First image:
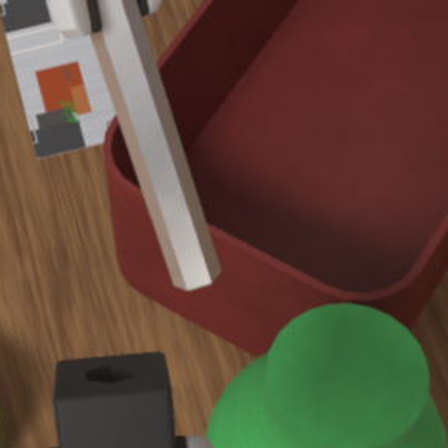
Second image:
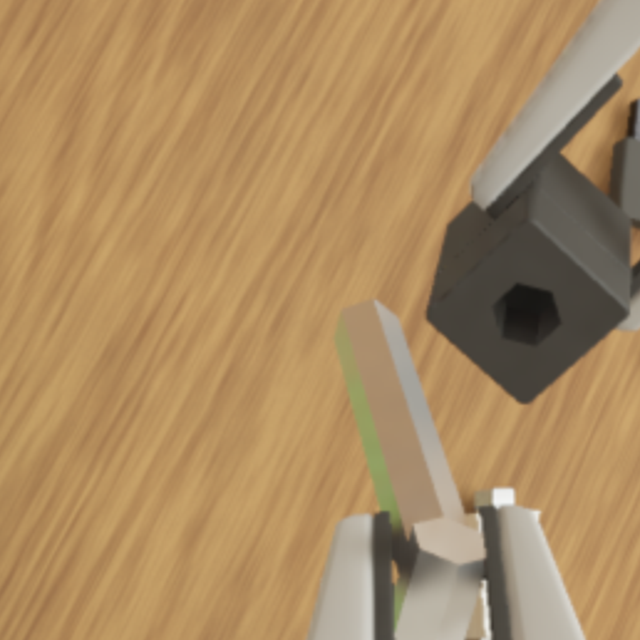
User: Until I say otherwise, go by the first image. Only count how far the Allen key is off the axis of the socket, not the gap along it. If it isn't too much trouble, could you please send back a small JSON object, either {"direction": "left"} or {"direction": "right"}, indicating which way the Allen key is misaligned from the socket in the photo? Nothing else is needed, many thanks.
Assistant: {"direction": "right"}

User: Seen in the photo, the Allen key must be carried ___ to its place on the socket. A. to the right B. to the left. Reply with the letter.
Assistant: B

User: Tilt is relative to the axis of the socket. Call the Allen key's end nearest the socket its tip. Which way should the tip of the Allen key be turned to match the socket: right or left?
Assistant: Left

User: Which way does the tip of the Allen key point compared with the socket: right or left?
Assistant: Right

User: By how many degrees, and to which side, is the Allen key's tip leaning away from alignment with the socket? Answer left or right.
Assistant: 13 degrees, right

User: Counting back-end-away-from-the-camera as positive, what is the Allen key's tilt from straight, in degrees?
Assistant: -9 degrees

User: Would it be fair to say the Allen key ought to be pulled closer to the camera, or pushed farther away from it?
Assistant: pulled

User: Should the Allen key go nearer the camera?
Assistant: Yes
